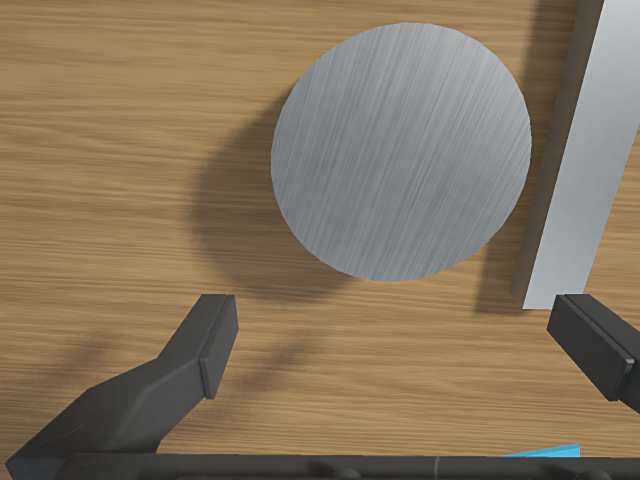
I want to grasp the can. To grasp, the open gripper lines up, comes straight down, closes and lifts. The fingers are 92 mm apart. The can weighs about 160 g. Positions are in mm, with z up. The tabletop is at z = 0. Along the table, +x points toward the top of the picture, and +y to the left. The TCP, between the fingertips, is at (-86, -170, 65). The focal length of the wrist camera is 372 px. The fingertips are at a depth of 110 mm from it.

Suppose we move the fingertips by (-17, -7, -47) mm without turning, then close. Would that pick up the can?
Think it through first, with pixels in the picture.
Open fingertips: (279, 281) and (494, 281)
Their height above the table: 18 mm
Way in: clear.
Between the pads: nothing. They close 3 mm to the side of it.
Answer: No.
